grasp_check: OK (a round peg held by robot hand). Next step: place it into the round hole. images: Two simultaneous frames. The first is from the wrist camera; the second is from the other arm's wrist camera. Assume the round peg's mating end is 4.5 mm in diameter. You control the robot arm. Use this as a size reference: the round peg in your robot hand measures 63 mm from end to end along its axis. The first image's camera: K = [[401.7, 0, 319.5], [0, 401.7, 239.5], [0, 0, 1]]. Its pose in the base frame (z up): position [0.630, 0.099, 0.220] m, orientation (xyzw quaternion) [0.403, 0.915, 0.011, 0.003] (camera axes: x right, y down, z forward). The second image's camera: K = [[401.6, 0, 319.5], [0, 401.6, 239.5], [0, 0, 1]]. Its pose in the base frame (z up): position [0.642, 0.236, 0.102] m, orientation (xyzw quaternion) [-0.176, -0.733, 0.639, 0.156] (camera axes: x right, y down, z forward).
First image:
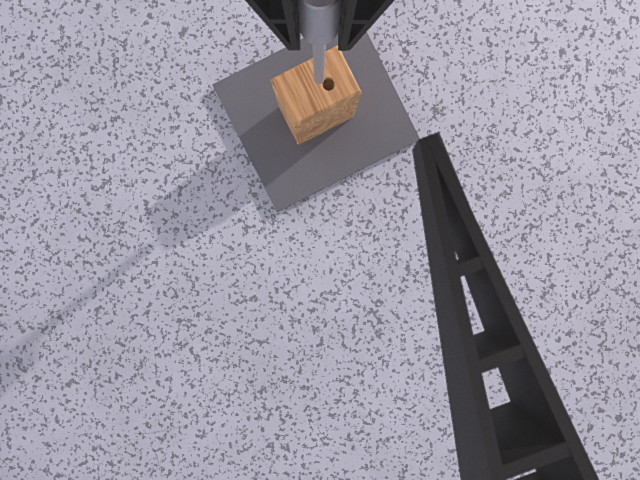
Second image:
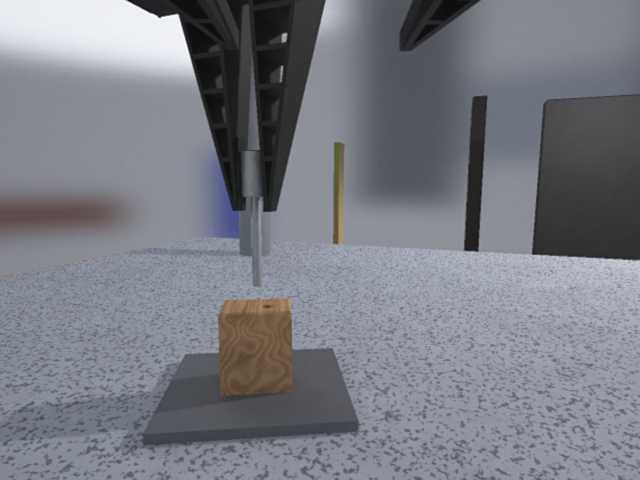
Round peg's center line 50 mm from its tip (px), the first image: x=319, y=12
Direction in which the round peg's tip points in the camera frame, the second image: [0.00, 0.99, 0.14]
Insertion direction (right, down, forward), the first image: [0.00, -0.02, 1.00]
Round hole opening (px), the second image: x=266, y=306
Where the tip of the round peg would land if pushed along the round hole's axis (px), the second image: x=257, y=306
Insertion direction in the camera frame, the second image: [0.00, 0.99, 0.14]
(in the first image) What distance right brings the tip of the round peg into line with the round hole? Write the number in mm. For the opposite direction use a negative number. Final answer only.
+4.1
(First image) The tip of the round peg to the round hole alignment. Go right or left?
Right
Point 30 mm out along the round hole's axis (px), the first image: x=330, y=53
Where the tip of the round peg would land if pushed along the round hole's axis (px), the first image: x=318, y=87
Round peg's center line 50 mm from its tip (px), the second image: x=255, y=180
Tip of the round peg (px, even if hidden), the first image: x=319, y=78
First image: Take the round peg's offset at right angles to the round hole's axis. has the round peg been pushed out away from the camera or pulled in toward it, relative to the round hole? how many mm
pulled in toward the camera, 1.6 mm
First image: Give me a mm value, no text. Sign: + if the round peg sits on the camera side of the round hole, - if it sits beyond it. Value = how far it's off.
1.6
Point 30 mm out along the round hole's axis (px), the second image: x=265, y=244
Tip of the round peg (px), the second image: x=257, y=286
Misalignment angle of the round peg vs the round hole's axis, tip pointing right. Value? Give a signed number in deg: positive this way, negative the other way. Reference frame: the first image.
0.0
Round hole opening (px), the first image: x=328, y=84
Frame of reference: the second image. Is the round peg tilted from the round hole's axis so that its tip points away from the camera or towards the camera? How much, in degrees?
0.0°
